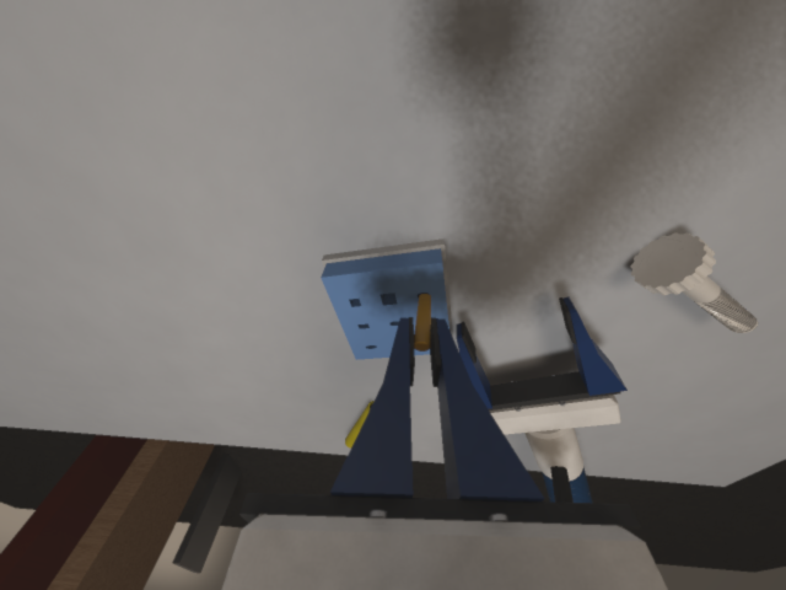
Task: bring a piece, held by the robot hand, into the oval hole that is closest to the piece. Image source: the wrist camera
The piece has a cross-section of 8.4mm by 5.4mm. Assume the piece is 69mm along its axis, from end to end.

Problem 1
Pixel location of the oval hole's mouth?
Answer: [423, 295]
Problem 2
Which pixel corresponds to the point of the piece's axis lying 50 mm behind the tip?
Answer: [422, 329]
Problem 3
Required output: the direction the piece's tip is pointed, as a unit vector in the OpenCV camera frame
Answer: [0.13, -0.35, 0.93]
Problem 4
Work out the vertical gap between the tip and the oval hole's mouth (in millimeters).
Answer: 1.9 mm
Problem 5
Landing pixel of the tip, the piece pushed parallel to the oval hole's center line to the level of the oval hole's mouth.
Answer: [425, 295]
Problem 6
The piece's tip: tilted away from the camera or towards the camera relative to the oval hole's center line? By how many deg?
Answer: Away, 20°
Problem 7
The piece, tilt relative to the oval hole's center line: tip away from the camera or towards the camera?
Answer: Away
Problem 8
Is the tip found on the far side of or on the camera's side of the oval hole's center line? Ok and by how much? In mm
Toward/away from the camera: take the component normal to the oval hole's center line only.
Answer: Camera's side, 0.5 mm
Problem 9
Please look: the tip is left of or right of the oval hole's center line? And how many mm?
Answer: Right, 1.1 mm
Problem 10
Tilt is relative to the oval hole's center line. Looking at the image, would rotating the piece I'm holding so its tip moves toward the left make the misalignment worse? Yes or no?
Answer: No
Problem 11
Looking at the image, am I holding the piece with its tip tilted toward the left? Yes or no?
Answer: No
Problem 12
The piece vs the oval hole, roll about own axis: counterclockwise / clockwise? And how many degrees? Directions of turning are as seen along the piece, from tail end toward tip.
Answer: Unclear from this view: somewhere between 19° clockwise and 12° counterclockwise. A closer look or another angle would help.
